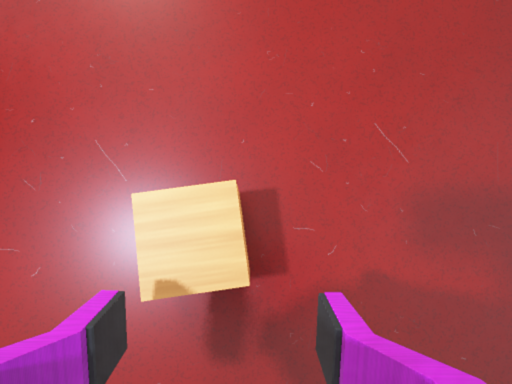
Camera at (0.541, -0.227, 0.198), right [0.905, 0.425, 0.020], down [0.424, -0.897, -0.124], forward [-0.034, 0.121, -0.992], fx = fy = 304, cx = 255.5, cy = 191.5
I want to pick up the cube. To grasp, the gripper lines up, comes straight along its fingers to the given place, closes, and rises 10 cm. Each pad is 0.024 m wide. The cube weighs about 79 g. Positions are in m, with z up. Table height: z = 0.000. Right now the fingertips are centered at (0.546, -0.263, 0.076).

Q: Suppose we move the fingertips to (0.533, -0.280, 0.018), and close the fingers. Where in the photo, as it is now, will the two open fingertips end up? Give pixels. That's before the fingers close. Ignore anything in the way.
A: (131, 307) and (260, 308)

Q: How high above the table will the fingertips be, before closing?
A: 0.018 m

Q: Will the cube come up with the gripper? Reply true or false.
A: false

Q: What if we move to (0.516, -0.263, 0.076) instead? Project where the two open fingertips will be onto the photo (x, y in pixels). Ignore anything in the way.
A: (55, 284) and (245, 286)

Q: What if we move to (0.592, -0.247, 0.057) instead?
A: (252, 319) and (414, 320)

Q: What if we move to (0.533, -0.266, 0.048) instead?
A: (122, 296) and (275, 297)
